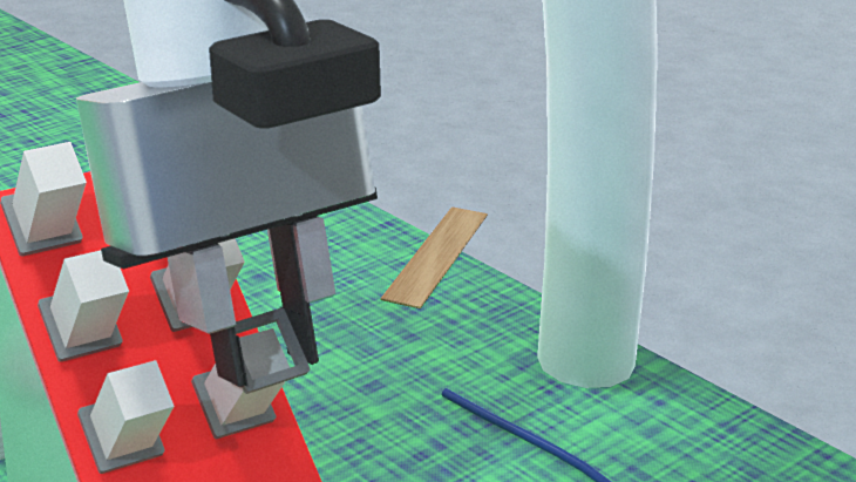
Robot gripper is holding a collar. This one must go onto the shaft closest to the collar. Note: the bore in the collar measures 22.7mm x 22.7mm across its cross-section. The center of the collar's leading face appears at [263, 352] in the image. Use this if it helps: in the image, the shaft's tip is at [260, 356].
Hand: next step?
Tilt the collar's rear end 3.1° toward the top of the picture, pivoting on its leading end. Then guide it straight on.

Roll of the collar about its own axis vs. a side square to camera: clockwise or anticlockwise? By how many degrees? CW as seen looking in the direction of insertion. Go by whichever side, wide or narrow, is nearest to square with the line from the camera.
32.4° clockwise
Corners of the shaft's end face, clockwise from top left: [228, 340], [273, 328], [292, 372], [246, 385]
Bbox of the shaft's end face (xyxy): [228, 328, 292, 385]
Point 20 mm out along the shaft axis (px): [271, 337]
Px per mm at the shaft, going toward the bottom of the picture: 2.1
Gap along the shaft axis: 5 mm
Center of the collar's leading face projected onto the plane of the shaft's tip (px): [260, 356]
